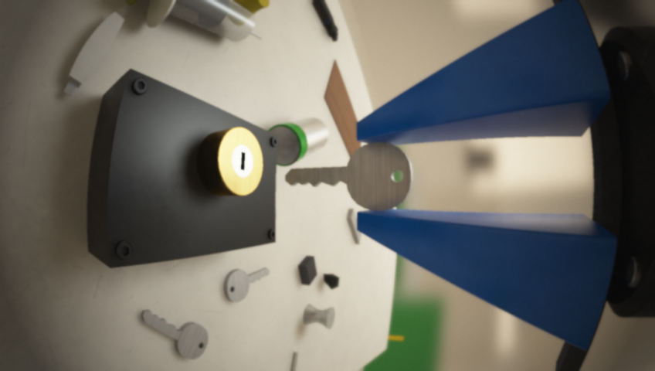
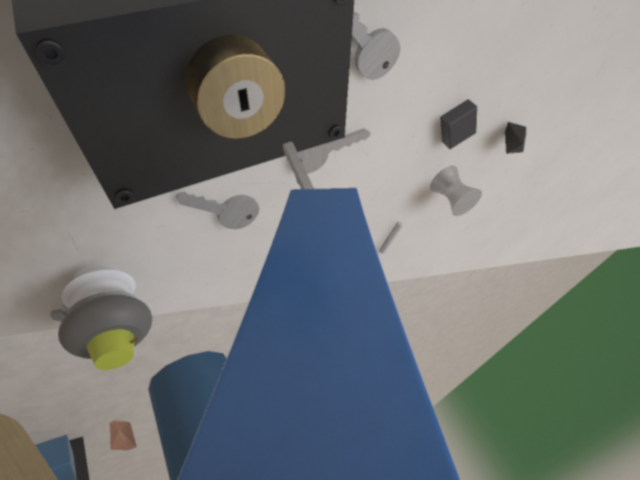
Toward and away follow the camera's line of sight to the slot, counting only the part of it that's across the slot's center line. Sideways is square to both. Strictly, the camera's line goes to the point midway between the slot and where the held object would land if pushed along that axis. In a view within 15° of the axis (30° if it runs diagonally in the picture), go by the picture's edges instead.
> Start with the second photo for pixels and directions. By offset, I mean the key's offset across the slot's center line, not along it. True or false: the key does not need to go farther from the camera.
True
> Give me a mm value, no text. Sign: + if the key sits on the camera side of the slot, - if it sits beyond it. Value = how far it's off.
-9.4
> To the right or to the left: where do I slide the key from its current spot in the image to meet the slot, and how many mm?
To the left, 3.2 mm
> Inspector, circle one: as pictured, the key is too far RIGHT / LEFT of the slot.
Right
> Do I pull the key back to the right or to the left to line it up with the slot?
left
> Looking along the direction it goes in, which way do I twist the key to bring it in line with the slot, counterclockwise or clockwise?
Twist it 5° clockwise.
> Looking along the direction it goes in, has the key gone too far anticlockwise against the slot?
Yes
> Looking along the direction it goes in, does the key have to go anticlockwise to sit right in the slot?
No
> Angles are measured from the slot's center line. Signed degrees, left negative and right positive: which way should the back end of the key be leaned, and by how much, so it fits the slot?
+7°
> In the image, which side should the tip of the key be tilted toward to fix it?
Left
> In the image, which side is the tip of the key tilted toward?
Right
